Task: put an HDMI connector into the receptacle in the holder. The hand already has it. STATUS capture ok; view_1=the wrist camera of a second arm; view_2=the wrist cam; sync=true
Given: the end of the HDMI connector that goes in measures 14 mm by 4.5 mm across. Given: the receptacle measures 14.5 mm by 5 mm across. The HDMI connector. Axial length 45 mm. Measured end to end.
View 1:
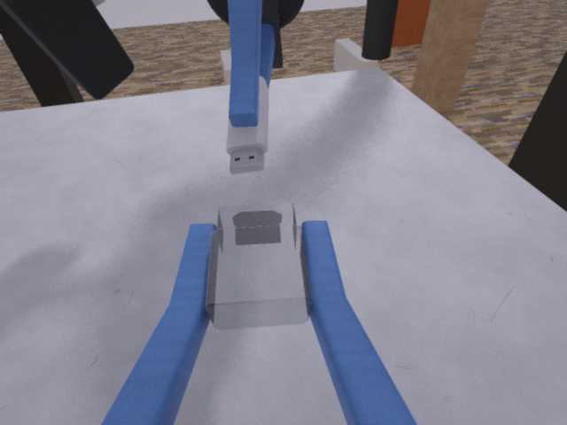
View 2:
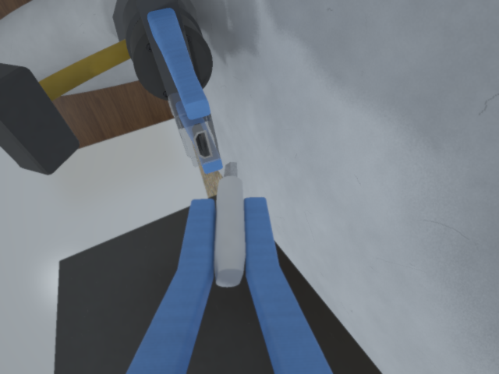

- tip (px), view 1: [245, 170]
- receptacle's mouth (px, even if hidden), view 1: [257, 217]
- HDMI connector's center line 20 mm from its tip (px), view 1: [247, 129]
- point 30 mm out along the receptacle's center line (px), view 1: [255, 158]
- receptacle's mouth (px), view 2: [202, 145]
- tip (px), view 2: [229, 173]
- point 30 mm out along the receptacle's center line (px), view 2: [218, 185]
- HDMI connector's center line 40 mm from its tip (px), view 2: [229, 262]
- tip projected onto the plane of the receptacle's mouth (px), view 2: [212, 135]
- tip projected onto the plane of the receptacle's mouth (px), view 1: [246, 228]
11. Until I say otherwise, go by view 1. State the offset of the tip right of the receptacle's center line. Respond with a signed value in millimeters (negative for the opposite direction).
-3.9
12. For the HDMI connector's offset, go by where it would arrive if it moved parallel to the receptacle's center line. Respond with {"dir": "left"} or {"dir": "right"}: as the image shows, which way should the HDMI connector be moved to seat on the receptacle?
{"dir": "right"}
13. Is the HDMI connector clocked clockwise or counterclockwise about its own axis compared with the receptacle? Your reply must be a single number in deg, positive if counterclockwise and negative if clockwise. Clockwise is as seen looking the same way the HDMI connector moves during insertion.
-15
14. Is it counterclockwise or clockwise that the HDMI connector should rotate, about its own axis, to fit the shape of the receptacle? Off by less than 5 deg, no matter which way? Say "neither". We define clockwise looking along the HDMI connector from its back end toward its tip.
counterclockwise
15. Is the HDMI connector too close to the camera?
No.
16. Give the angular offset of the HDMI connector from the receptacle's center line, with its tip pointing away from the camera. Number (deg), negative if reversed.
18
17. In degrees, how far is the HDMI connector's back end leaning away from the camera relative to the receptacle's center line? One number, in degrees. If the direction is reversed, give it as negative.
-18
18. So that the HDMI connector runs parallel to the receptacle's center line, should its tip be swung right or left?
right
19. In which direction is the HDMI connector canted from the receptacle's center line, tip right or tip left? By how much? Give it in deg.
left, 3 deg
